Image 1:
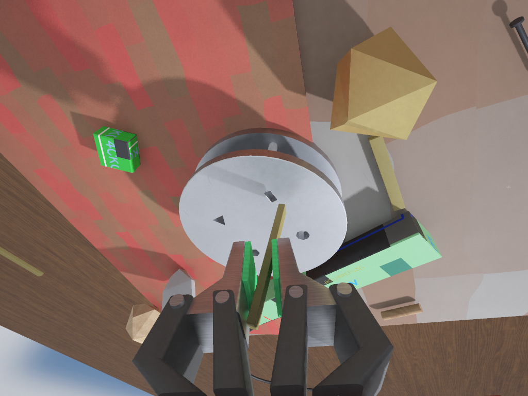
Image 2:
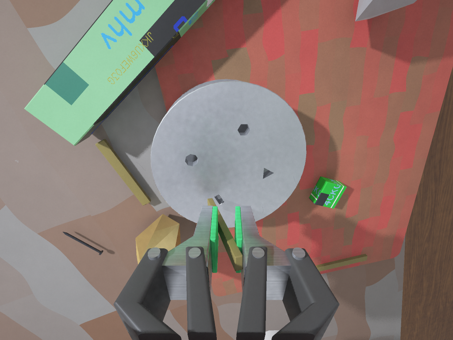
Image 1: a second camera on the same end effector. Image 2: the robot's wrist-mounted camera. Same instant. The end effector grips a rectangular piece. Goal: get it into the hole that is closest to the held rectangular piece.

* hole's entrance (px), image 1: (270, 196)
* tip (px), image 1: (282, 207)
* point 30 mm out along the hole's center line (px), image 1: (264, 239)
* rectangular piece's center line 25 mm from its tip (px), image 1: (271, 249)
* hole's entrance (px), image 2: (219, 199)
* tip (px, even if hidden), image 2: (210, 203)
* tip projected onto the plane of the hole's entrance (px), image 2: (209, 197)
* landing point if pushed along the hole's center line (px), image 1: (283, 199)
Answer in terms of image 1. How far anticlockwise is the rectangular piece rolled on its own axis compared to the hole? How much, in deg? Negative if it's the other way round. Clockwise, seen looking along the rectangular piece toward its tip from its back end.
-29
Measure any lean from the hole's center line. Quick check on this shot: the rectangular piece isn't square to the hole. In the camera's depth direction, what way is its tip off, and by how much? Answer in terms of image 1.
Toward the camera, 9°
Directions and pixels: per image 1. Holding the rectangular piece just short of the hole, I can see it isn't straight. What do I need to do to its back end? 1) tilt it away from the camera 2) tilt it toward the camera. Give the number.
2
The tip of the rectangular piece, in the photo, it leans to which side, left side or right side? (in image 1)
right
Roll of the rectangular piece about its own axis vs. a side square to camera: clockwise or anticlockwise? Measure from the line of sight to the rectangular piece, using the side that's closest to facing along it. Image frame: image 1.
anticlockwise
